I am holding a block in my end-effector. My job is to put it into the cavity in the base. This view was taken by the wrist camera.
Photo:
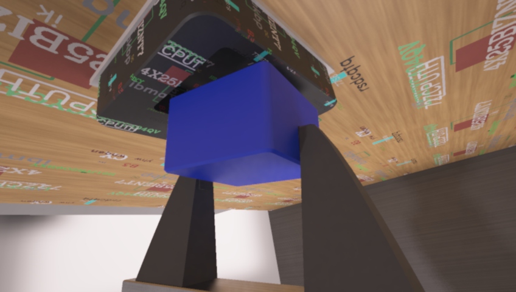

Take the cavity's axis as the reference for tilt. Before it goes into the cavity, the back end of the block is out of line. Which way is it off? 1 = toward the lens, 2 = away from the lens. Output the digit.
2
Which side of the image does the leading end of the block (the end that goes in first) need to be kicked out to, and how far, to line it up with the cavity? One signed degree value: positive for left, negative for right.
8°
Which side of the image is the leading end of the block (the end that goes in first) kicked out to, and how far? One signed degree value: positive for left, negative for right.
-8°
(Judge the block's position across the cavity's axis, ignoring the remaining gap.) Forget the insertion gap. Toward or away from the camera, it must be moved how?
Away from the camera
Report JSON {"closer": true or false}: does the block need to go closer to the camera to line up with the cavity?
{"closer": false}
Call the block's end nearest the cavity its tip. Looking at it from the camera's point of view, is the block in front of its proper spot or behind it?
front
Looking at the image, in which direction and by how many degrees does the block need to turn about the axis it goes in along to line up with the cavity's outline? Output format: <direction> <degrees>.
counterclockwise 8
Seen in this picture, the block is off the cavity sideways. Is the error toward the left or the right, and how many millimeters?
Toward the right, 8 mm
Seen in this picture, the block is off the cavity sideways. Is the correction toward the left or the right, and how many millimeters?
Toward the left, 8 mm
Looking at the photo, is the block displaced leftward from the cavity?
No
